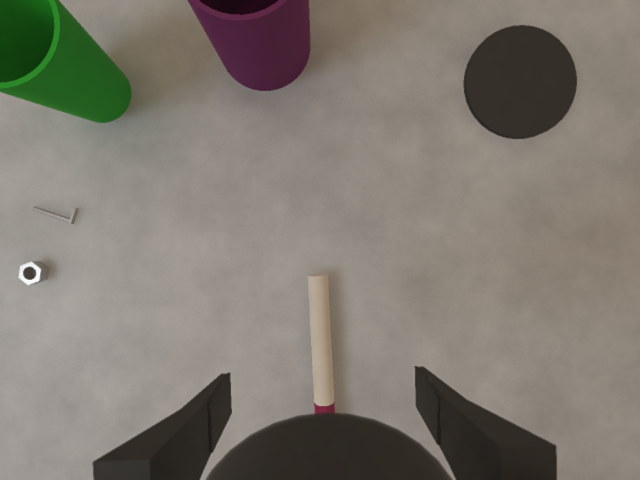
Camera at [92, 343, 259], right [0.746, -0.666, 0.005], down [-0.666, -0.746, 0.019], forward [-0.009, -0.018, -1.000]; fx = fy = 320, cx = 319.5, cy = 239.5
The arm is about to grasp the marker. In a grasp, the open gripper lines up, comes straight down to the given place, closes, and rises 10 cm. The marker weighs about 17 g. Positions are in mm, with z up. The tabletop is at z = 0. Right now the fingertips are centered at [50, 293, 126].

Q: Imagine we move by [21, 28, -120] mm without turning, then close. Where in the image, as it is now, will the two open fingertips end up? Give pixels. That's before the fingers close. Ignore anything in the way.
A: [267, 273] and [365, 270]

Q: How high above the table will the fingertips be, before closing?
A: 6 mm

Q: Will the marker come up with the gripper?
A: Yes.

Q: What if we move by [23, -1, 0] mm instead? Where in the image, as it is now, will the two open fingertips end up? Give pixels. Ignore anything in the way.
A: [273, 359] and [457, 352]

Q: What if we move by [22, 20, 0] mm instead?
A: [238, 322] and [422, 316]
